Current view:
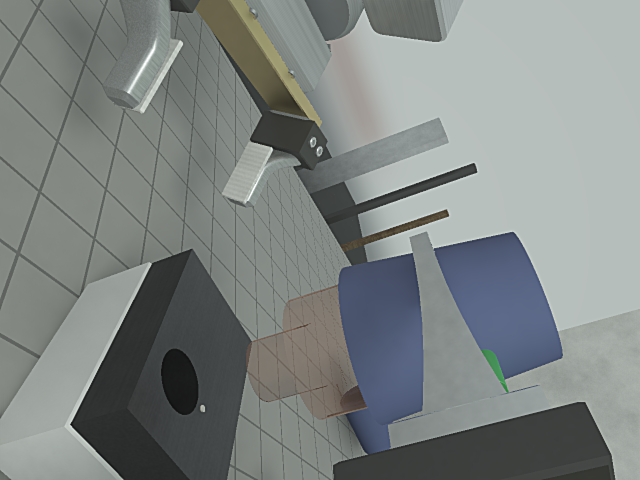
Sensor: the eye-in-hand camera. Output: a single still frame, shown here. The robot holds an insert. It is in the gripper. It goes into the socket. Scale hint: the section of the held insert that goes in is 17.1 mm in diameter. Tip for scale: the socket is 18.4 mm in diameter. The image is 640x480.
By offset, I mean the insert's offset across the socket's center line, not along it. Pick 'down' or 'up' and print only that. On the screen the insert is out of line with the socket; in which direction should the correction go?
up
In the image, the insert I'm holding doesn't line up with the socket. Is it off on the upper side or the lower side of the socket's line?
lower
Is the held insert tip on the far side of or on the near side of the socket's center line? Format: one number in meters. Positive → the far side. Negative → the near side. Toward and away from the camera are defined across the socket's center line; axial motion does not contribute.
0.0045
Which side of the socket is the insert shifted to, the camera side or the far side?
The far side, 4.5 mm.
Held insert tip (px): [259, 371]
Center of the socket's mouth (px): [180, 381]
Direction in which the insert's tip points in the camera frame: [-0.92, 0.31, 0.22]
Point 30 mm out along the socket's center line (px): [279, 351]
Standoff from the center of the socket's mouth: 0.0214 m
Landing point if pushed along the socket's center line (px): [191, 391]
